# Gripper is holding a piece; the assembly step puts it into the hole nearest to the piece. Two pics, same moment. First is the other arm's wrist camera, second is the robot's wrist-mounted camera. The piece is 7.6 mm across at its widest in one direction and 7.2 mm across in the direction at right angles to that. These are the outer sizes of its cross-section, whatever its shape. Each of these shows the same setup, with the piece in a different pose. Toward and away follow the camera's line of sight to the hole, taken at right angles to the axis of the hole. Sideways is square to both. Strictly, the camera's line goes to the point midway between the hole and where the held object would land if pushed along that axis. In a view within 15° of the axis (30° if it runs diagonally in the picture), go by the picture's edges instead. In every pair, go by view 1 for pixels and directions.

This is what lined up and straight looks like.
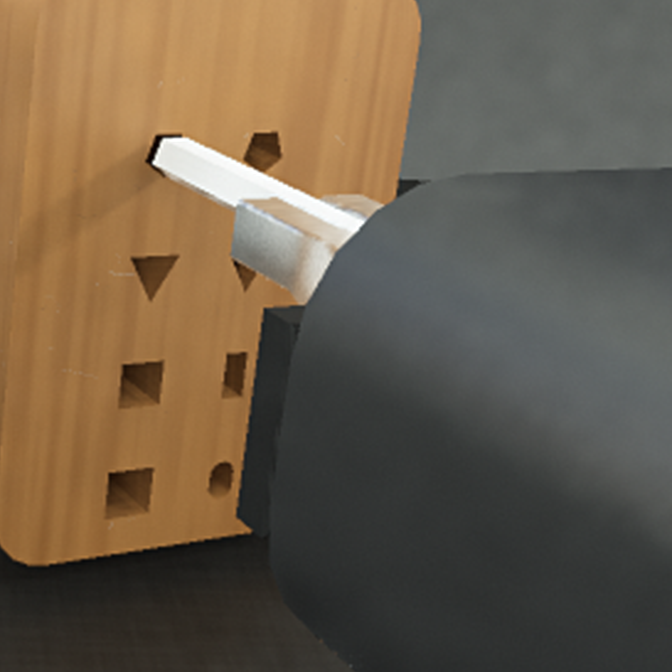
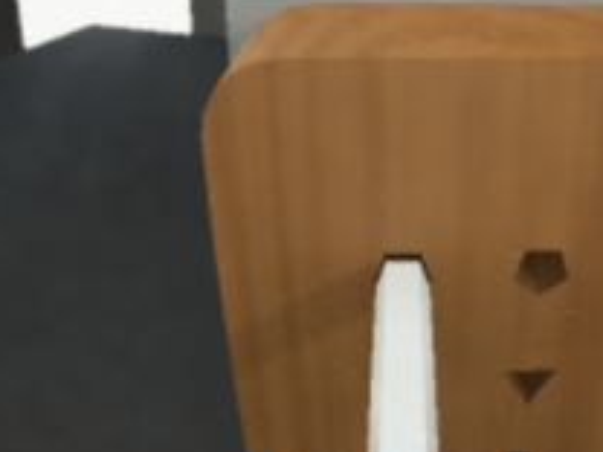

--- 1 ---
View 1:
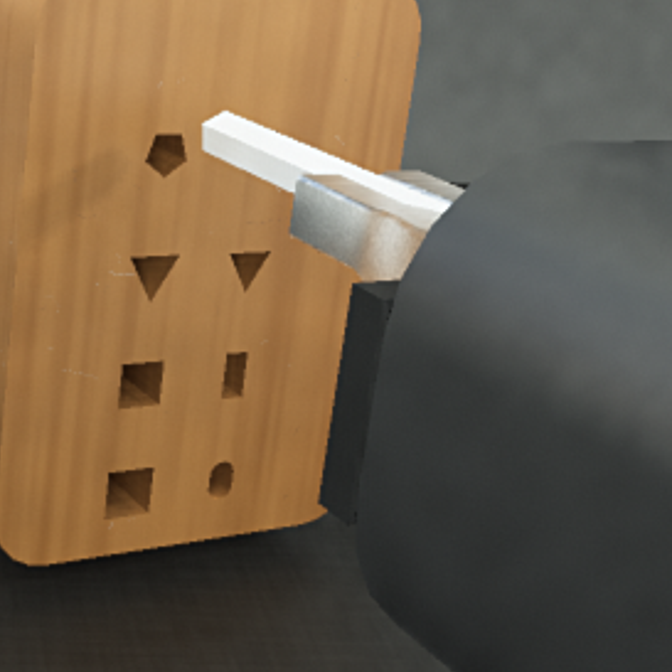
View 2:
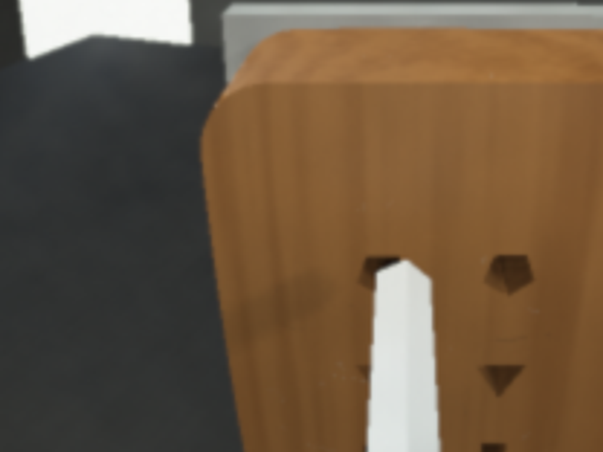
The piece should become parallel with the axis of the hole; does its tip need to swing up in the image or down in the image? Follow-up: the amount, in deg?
0.0°

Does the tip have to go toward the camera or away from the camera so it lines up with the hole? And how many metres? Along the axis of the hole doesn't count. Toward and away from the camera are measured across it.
Toward, 0.0005 m

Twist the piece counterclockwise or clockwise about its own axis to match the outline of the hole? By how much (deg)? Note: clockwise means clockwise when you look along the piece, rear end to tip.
Clockwise, 27.2°
